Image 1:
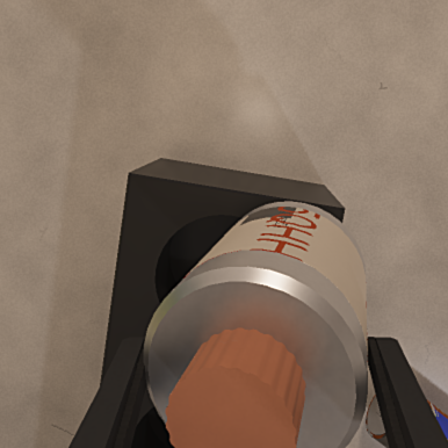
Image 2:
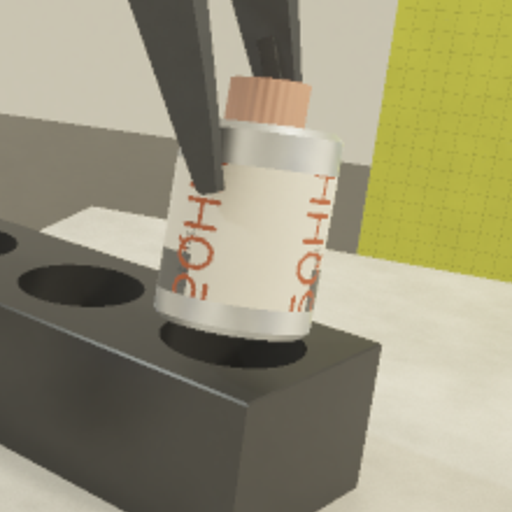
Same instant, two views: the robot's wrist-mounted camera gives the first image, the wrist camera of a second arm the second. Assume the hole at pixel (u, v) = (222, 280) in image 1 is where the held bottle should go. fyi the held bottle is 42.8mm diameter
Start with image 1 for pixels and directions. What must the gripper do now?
Tilt the held bottle's rear end 12.1 degrees to the right and 2.9 degrees nearer to the camera, pivoting on its leading end. Shift the held bottle 21.4 mm to the left and 8.7 mm further from the camera. Then guide it straight in.
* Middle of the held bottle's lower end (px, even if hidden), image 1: (291, 270)
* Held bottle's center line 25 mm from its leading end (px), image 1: (276, 308)
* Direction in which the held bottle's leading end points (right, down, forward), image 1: [0.21, -0.16, 0.96]
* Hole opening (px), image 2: (231, 339)
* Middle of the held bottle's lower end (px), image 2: (229, 324)
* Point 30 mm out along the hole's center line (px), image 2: (243, 244)
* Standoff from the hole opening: 13.1 mm
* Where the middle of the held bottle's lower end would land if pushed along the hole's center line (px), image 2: (223, 367)
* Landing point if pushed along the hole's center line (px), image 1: (288, 256)
